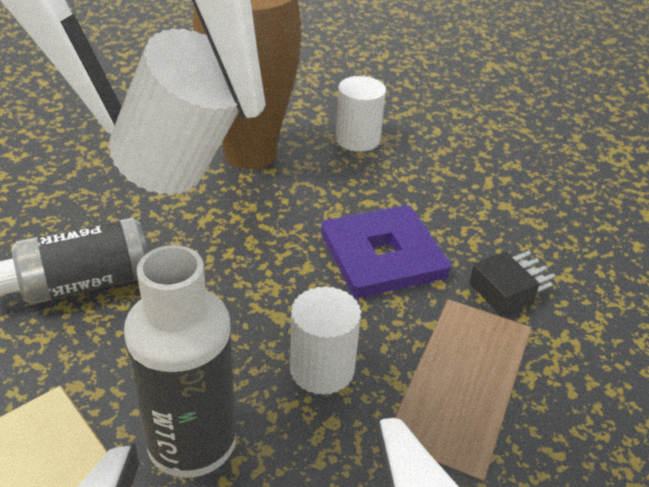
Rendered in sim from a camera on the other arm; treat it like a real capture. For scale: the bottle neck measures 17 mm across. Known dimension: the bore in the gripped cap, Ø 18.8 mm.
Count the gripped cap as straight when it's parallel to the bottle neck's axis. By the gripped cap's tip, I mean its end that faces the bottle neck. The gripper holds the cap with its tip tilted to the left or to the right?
The tip is tilted to the left.

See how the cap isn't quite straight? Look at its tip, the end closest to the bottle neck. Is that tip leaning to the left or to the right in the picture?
Left

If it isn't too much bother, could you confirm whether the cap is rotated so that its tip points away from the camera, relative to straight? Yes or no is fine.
Yes

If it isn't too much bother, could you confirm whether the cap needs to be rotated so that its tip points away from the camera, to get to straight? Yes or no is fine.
No

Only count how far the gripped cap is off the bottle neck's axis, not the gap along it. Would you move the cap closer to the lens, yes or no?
Yes
